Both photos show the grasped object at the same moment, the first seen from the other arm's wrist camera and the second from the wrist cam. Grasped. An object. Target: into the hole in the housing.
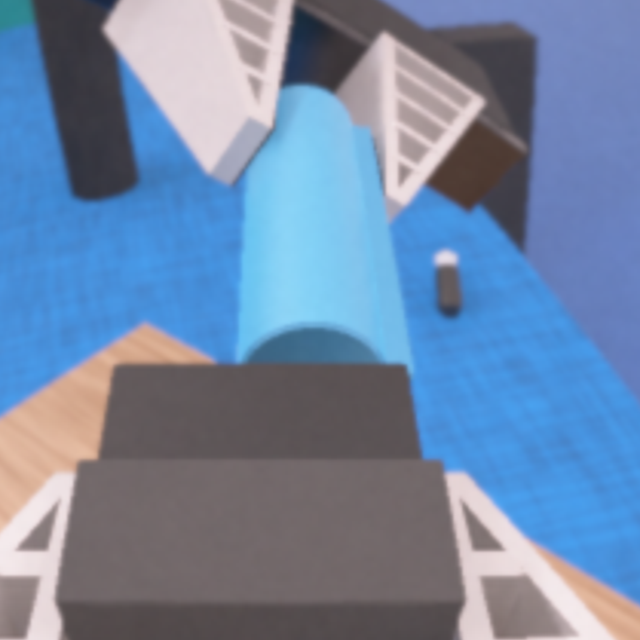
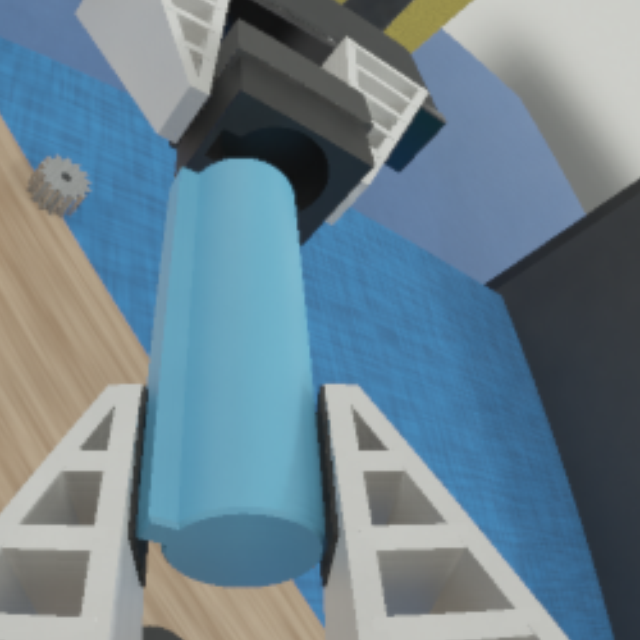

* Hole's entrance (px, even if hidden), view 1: [260, 441]
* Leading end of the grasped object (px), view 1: [312, 382]
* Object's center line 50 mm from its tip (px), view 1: [303, 187]
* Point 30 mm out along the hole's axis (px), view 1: [260, 290]
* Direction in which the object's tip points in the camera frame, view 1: [-0.01, 0.77, -0.63]
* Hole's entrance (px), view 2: [274, 173]
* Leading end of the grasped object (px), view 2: [240, 201]
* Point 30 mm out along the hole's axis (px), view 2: [281, 269]
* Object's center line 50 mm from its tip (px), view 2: [242, 409]
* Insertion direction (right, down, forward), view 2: [-0.02, -0.78, 0.62]
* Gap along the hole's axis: 0.0126 m
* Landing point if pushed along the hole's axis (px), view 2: [240, 166]
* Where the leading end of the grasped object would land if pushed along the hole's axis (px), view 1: [316, 453]

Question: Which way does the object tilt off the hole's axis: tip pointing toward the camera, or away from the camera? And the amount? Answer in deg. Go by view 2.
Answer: Away, 1°

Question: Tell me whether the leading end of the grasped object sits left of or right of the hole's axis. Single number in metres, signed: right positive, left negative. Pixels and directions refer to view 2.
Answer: -0.0068

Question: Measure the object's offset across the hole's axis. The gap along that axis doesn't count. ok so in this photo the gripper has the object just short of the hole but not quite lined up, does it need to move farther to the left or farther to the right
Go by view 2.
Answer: farther to the right

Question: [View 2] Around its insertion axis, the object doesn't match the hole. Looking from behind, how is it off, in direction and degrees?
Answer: Counter-clockwise by 6°

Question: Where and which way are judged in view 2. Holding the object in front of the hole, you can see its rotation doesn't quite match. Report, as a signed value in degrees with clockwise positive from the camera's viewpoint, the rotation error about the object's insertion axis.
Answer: -6 degrees

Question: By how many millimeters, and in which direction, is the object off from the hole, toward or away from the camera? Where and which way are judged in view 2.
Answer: 2.3 mm toward the camera

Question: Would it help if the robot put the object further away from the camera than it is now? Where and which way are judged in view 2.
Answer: Yes

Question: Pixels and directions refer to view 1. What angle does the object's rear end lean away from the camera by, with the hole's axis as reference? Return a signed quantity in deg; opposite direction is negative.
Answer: -1

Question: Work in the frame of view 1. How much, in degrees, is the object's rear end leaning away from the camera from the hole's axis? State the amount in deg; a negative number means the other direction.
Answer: -1
